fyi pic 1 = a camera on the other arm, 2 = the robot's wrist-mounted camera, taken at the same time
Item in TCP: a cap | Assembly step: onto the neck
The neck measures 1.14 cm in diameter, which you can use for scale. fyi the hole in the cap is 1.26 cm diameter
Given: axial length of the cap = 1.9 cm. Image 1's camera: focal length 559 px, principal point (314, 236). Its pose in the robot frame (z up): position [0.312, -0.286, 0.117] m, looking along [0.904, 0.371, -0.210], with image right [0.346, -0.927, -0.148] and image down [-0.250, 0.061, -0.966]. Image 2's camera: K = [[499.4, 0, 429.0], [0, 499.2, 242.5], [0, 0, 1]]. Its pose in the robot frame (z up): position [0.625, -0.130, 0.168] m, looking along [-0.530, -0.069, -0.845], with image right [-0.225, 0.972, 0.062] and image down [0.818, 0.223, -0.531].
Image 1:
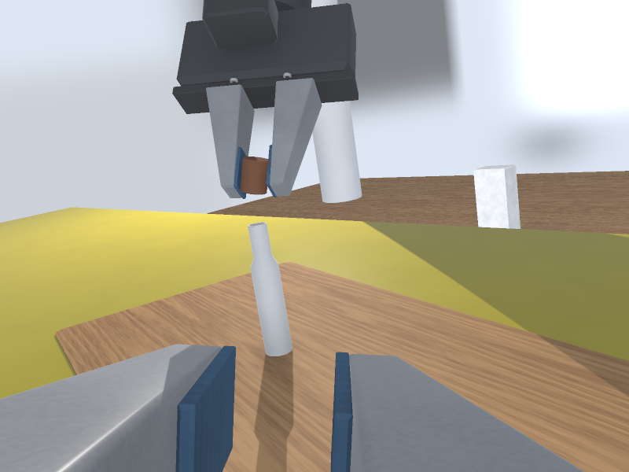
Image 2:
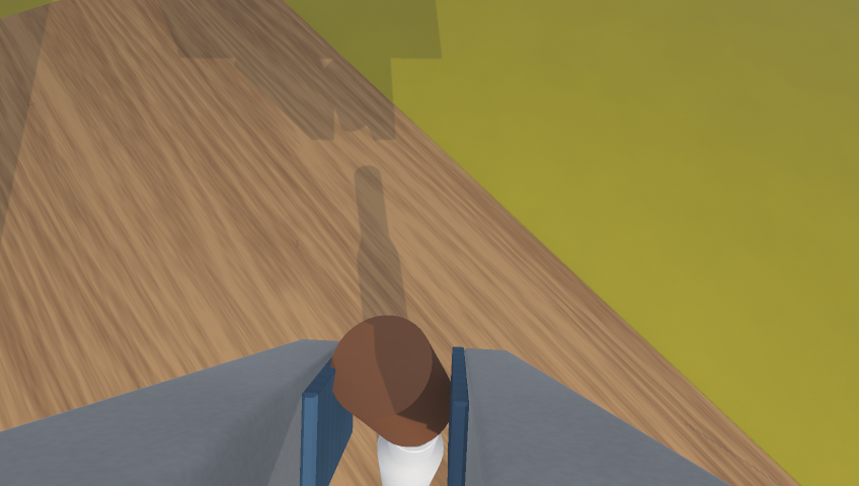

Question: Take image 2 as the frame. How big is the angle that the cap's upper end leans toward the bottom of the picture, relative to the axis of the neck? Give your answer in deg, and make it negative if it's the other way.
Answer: -1.1
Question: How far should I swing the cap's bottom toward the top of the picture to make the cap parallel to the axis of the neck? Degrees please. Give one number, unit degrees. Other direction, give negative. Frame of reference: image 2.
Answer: +1.1
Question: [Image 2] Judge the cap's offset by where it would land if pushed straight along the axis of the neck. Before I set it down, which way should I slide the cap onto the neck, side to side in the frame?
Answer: Right
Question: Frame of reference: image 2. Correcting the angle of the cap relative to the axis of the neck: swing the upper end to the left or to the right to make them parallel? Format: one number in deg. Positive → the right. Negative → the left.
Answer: +15.5
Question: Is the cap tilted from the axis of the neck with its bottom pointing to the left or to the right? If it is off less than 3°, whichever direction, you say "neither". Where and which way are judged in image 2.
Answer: right
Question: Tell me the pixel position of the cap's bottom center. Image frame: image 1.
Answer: (253, 191)
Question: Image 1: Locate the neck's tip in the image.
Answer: (257, 224)
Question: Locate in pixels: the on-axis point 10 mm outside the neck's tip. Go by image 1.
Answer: (254, 207)
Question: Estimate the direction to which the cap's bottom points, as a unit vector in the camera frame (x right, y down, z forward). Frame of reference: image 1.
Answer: [-0.12, 0.96, 0.26]
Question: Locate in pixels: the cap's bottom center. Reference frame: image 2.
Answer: (411, 401)
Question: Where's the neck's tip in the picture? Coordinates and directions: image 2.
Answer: (414, 423)
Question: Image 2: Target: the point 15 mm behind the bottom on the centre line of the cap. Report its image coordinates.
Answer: (388, 373)
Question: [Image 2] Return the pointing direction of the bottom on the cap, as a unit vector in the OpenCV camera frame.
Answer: [0.21, 0.54, 0.82]
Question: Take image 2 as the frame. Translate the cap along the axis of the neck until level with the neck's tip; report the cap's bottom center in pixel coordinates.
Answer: (408, 425)
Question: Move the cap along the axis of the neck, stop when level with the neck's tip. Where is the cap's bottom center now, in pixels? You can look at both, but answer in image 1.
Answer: (259, 223)
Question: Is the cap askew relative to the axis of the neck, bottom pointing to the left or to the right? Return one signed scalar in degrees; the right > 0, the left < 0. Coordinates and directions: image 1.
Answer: -14.7
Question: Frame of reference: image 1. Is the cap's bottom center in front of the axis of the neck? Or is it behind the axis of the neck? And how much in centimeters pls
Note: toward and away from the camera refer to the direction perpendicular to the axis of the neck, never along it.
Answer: 0.00 cm
